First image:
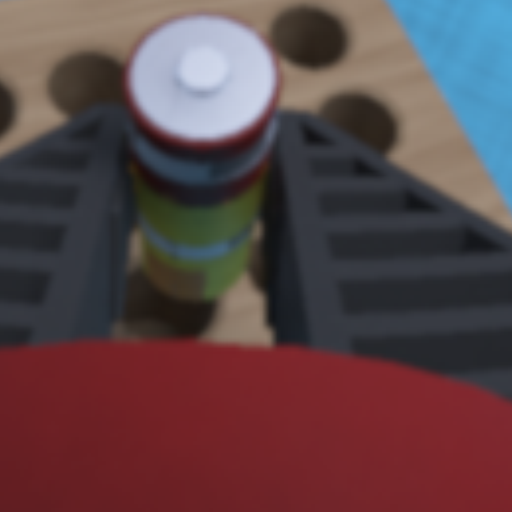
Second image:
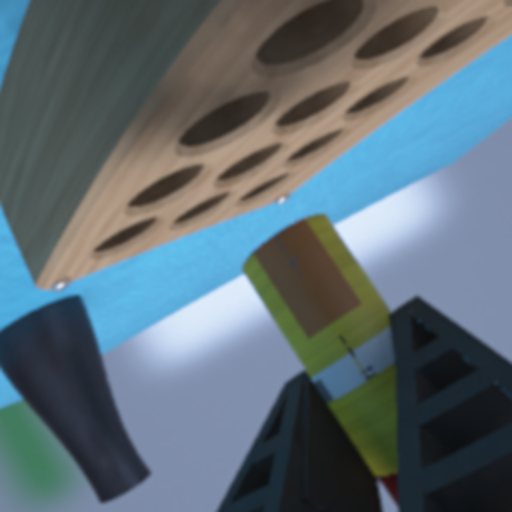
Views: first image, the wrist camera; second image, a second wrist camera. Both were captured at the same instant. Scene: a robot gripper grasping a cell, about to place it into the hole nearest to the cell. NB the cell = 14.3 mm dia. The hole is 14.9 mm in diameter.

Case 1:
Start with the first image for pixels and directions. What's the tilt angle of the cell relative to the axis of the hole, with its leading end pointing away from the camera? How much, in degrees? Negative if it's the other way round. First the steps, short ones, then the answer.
If it were straight, the cell would be seen about 25° from end-on
It's seen about 19° from end-on
Its tail end leans 25 - 19 = 6° toward the camera, so its leading end points away from the camera
So: 6
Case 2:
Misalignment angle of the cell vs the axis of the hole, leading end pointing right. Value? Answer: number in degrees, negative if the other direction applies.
6
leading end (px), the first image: (195, 251)
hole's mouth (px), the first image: (168, 299)
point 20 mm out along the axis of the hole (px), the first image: (187, 247)
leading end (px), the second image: (283, 241)
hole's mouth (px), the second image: (228, 125)
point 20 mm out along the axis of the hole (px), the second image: (294, 245)
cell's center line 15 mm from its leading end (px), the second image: (342, 330)
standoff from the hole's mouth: 18.7 mm
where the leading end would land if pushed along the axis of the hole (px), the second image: (222, 130)
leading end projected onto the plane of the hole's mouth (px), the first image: (177, 299)
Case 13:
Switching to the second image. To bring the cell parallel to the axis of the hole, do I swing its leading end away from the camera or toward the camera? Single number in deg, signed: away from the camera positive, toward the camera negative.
-7
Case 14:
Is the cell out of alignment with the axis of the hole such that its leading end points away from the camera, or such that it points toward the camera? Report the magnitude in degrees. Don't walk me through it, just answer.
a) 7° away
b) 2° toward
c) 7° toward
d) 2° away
a
